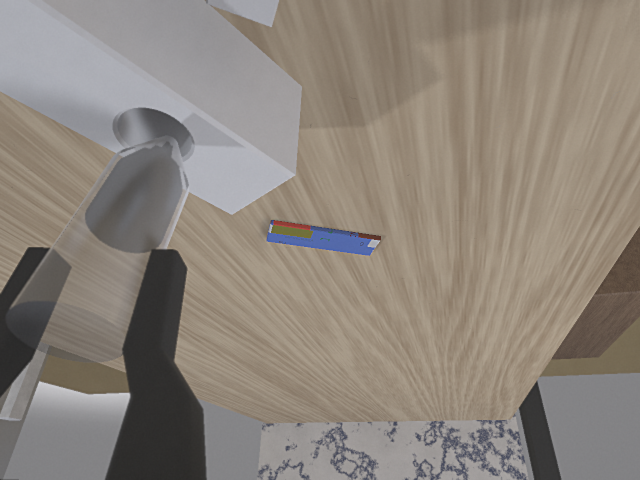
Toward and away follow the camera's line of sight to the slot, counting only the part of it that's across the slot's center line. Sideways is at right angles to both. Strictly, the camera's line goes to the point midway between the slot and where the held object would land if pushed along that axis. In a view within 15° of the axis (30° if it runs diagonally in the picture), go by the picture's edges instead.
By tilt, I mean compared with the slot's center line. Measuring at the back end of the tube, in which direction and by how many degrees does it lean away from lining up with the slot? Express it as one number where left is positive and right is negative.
+6°
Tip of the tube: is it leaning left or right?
Right.
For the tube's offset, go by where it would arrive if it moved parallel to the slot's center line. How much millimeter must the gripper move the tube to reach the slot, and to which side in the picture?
4.6 mm to the left
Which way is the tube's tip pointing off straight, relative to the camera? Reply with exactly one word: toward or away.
away
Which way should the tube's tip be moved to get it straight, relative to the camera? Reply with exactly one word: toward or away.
toward
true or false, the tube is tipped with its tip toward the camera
false
